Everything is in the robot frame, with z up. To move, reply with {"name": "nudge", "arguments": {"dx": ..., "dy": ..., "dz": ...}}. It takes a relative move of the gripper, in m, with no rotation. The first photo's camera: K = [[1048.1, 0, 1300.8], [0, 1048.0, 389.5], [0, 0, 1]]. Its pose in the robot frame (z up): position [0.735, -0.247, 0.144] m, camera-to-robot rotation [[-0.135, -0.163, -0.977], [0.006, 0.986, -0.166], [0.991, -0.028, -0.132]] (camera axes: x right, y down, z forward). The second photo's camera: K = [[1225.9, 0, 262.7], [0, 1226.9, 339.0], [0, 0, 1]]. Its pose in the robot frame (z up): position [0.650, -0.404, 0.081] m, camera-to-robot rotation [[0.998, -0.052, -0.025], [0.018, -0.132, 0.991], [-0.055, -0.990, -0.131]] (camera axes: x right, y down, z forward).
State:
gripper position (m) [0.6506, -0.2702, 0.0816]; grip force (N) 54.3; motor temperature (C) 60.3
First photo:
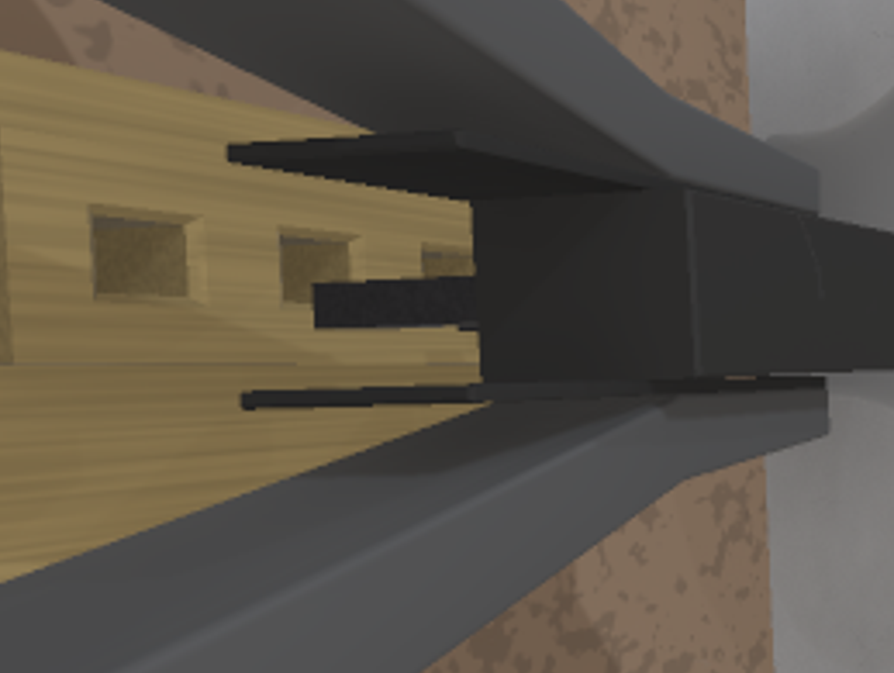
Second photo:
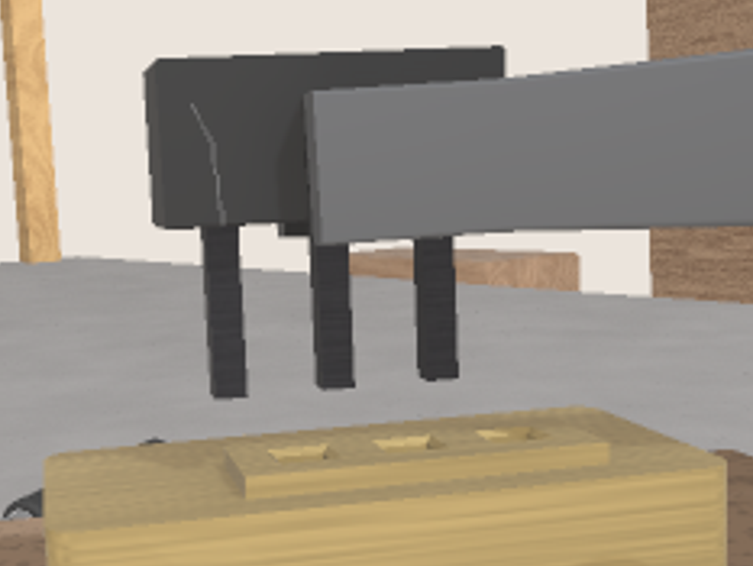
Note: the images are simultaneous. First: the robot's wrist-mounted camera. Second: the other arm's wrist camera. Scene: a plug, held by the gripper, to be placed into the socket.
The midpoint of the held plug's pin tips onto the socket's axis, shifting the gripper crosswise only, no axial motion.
{"name": "nudge", "arguments": {"dx": 0.0079, "dy": -0.0019, "dz": 0.0000}}
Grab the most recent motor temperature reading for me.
60.3 C
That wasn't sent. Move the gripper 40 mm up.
{"name": "nudge", "arguments": {"dx": 0.0000, "dy": 0.0000, "dz": 0.0400}}
